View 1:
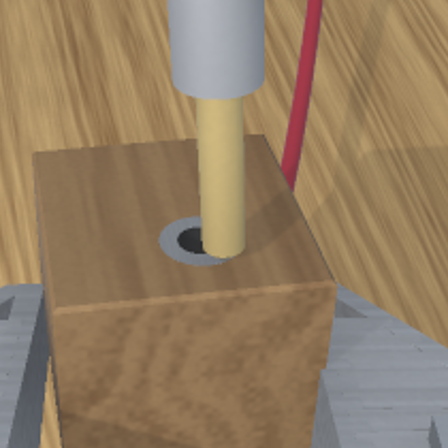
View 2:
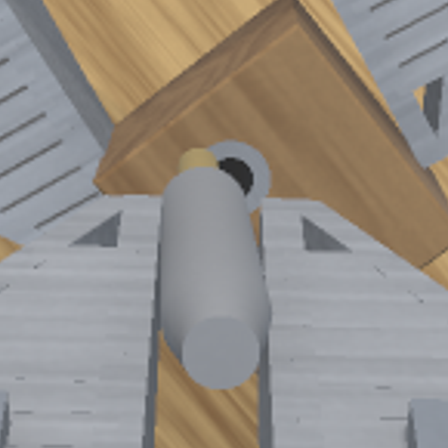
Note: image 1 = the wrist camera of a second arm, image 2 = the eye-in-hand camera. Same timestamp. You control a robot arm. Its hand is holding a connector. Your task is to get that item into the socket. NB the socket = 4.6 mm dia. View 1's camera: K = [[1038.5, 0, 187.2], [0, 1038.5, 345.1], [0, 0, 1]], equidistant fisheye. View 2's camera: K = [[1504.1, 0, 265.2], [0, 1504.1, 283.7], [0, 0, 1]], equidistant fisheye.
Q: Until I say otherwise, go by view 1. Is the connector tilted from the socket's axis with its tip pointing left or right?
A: Right
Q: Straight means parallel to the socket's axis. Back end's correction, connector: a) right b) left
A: a
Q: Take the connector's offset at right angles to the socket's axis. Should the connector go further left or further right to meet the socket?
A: left
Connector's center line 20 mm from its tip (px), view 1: (217, 56)
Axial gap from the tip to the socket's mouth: 0.1 cm
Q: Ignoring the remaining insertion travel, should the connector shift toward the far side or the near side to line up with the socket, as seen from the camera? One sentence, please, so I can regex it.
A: It should shift toward the far side.
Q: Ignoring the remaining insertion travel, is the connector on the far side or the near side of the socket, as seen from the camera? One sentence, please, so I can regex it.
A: It is on the near side.
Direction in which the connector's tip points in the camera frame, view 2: [-0.07, -0.29, 0.95]
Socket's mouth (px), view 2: (230, 179)
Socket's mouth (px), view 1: (201, 240)
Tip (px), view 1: (223, 249)
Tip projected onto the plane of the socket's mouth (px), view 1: (223, 259)
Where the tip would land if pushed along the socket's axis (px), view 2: (198, 163)
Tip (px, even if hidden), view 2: (198, 165)
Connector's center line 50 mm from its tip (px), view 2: (217, 322)
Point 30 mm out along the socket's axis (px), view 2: (228, 275)
